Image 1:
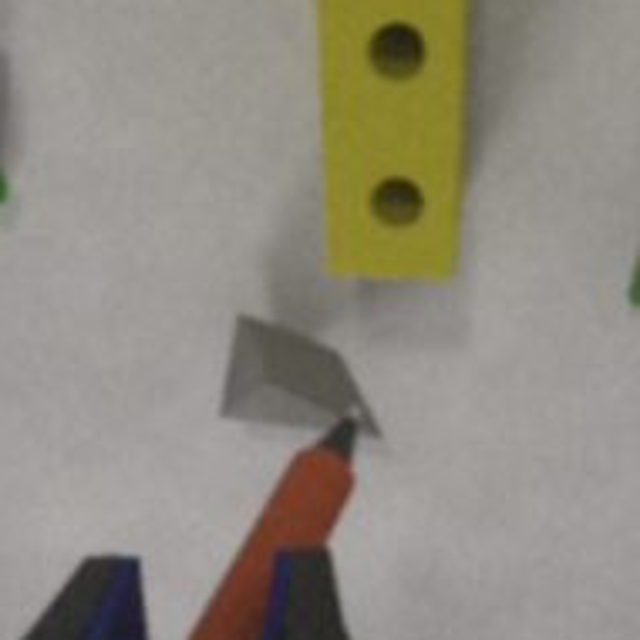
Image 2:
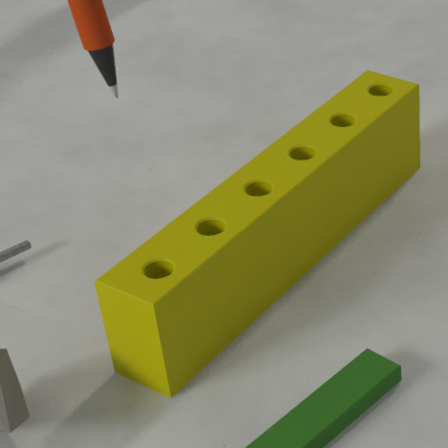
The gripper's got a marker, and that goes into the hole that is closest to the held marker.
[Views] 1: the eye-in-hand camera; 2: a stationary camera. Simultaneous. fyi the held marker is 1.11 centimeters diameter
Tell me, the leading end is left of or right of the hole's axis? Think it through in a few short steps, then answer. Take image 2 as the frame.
Leading end at (116, 97), hole at (158, 268)
Gap along the axis ≈ 78.9 mm
Pushed straight in, it lands at (150, 273)
Its miss has a component of 9.1 px left
Scale that way ≈ 2.56 px/mm
Offset = 9.1 / 2.56 = 3.6 mm
Answer: left

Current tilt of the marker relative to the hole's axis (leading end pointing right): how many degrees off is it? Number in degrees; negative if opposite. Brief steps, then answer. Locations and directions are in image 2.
Leading end at (116, 97)
30 mm back along its center line: (90, 17)
If it were straight, that would be at (102, 19)
The difference has a component of 11.1 px left
At about 3.0 px/mm, that's 11.1 / 3.0 = 3.7 mm
Its tail end leans asin(3.7 / 30) = 7° that way, so its leading end points right
Answer: 7

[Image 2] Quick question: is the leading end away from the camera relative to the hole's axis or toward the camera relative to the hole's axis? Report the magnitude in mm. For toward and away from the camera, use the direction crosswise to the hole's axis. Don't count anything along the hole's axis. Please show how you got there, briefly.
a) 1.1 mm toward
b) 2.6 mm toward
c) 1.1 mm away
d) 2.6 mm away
Image 2: leading end at (116, 97), hole at (158, 268)
Image 1: leading end at (357, 408), hole at (397, 203)
Let g be the gap along the axis, d the offset away from image 2's camera, and s the offset to the right in image 2
s ≈ -3.6 mm
In image 2 it looks 62.1 mm out along the axis: 0.81 g + 0.59 d = 62.1
In image 1 it looks 0.2 mm across the axis (right is positive): -0.84 d + 0.54 s = 0.2
Solving: g = 78.5 mm, d = -2.6 mm
Answer: b

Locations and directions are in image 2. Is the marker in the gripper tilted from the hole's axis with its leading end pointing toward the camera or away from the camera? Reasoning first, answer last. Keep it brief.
Leading end at (116, 97)
30 mm back along its center line: (90, 17)
If it were straight, that would be at (102, 19)
The difference has a component of 4.8 px away from the camera
At about 1.25 px/mm, that's 4.8 / 1.25 = 3.8 mm
Its tail end leans asin(3.8 / 30) = 7° that way, so its leading end points toward the camera
Answer: toward
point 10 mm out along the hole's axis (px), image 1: (394, 221)
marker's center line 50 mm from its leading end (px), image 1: (256, 598)
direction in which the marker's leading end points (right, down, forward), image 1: [0.27, -0.57, 0.77]
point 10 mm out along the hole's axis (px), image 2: (154, 248)
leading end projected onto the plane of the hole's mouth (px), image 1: (394, 220)

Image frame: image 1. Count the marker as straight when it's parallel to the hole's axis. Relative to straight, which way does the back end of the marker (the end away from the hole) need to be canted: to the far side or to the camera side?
Camera side

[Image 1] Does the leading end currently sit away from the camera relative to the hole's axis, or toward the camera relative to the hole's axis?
away

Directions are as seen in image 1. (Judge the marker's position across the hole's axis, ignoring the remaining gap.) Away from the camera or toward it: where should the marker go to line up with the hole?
Toward it
